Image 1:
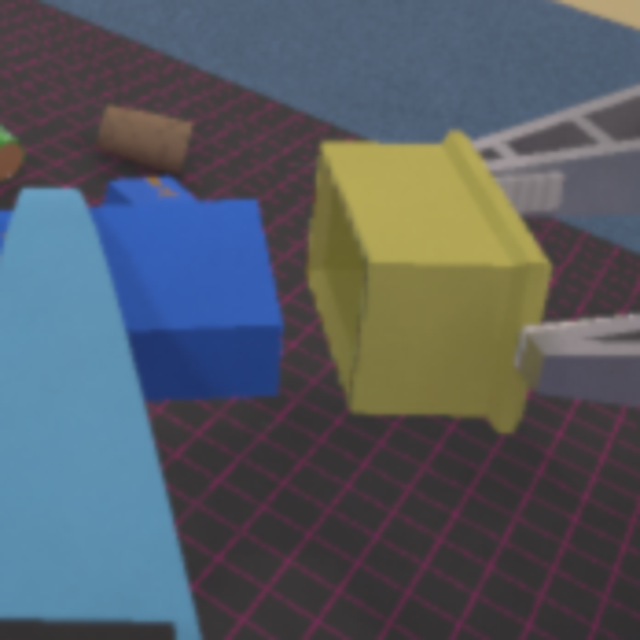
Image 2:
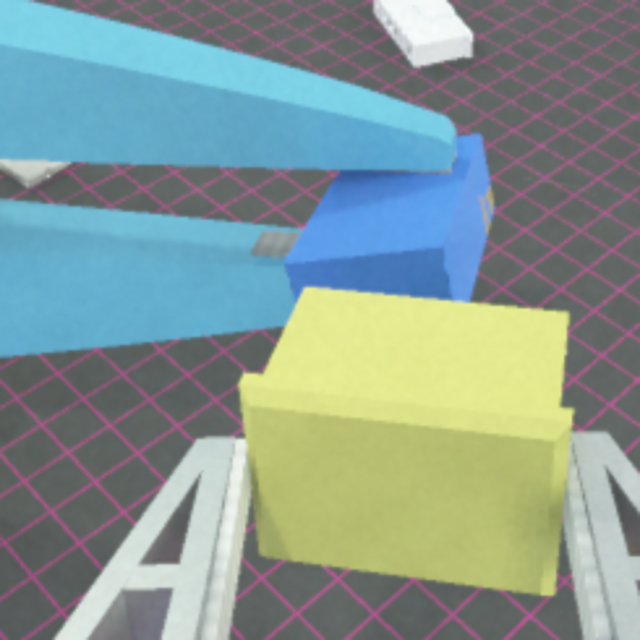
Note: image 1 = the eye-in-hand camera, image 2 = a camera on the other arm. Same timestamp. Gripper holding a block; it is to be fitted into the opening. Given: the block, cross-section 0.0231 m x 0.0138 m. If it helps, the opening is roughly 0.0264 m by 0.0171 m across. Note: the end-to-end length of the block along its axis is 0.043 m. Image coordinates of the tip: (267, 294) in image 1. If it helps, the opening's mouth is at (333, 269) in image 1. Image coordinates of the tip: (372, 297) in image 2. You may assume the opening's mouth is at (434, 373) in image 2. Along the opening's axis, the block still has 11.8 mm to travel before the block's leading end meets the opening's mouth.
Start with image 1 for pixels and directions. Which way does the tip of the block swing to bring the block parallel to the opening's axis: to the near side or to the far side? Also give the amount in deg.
3° to the far side
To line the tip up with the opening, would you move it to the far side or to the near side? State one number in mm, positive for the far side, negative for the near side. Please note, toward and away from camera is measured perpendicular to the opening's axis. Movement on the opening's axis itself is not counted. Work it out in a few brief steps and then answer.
Image 1: tip at (267, 294), opening at (333, 269)
Image 2: tip at (372, 297), opening at (434, 373)
Let g be the gap along the axis, d the offset away from image 1's camera, and s the offset downward in image 1
s ≈ 3.6 mm
In image 1 it looks 9.1 mm out along the axis: 0.97 g + 0.23 d = 9.1
In image 2 it looks -11.2 mm across the axis (right is positive): 0.92 d - 0.38 s = -11.2
Solving: g = 11.9 mm, d = -10.7 mm
=> 10.7
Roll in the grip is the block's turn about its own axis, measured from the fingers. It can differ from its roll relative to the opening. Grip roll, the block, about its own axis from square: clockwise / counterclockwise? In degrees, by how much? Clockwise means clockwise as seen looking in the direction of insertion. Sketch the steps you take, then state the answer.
Across its tip, its midline runs from (254, 234) to (280, 360)
Square in the fingers, that would run from (254, 246) to (281, 347)
So it's rolled about 11° clockwise
=> 11° clockwise
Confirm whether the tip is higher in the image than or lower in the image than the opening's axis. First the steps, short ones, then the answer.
Tip at (267, 294), opening at (333, 269)
Gap along the axis ≈ 11.8 mm
Pushed straight in, it lands at (352, 296)
Its miss has a component of 26.3 px toward the bottom of the picture
Scale that way ≈ 7.22 px/mm
Offset = 26.3 / 7.22 = 3.6 mm
=> Lower
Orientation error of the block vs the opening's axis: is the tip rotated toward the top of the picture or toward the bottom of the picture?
Up
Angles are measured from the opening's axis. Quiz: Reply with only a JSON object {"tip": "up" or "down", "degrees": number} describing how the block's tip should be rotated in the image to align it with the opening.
{"tip": "down", "degrees": 4}
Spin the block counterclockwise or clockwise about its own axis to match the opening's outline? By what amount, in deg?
13° counterclockwise
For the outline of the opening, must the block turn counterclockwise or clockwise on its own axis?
Counterclockwise
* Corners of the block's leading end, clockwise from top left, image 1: (256, 199), (283, 324), (277, 395), (253, 268)
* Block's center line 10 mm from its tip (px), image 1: (194, 297)
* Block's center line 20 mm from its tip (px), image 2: (399, 235)
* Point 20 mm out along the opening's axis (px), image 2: (456, 289)
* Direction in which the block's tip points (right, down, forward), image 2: [-0.17, 0.48, -0.86]
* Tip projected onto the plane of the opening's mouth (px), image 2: (353, 347)
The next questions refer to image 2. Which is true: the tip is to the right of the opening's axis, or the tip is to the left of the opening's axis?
Left
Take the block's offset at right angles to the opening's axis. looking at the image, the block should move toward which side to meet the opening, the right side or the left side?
the right side
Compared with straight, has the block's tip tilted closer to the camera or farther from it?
Closer to the camera.
